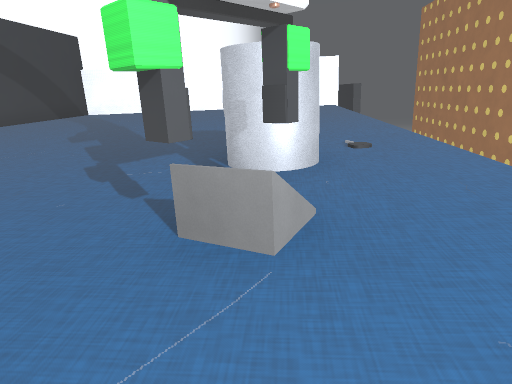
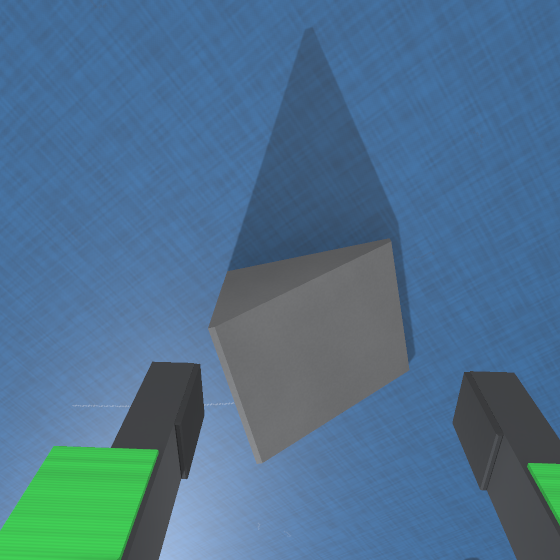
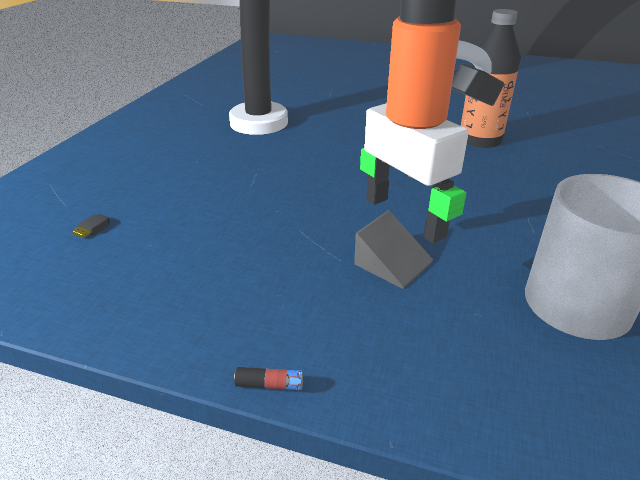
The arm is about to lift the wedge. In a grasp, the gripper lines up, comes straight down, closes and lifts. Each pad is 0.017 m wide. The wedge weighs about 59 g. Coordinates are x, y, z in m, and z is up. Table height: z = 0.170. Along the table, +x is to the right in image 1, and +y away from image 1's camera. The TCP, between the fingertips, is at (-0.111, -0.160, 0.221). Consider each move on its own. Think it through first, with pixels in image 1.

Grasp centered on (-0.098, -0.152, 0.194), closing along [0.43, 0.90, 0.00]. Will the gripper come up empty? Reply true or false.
Open fingertips: (230, 192) and (281, 163)
Their height above the table: 0.024 m
Way in: a finger hits the wedge at (223, 168).
Answer: true

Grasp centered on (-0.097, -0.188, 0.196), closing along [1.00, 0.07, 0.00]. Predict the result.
Open fingertips: (191, 194) and (335, 185)
Their height above the table: 0.026 m
Way in: a finger hits the wedge at (190, 165).
Answer: A finger hits the wedge on the way in.
